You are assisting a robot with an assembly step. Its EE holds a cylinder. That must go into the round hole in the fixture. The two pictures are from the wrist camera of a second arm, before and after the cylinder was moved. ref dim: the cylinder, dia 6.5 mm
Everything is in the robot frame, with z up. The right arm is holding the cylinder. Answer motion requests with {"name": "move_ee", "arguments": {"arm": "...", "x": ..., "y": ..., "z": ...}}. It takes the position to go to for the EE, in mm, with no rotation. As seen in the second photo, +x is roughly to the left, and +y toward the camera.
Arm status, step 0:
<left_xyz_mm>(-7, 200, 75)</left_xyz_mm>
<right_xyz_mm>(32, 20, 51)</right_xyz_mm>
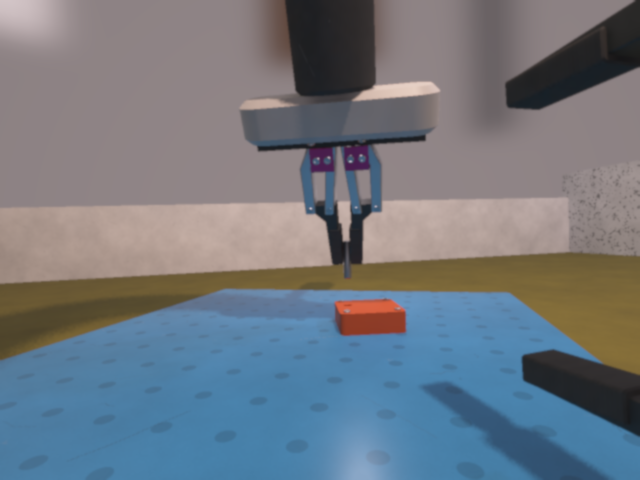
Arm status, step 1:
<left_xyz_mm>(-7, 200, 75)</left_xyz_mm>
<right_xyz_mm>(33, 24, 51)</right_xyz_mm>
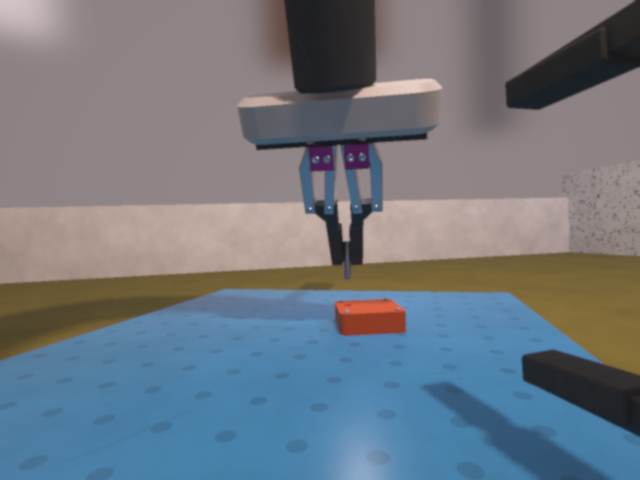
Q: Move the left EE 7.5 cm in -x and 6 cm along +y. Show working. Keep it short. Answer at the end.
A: Now at (-7, 200, 75)
Move by (-75, 60, 0)
x: -7 - 75 = -82
y: 200 + 60 = 260
z: 75 + 0 = 75
=> {"name": "move_ee", "arguments": {"arm": "left", "x": -82, "y": 260, "z": 75}}
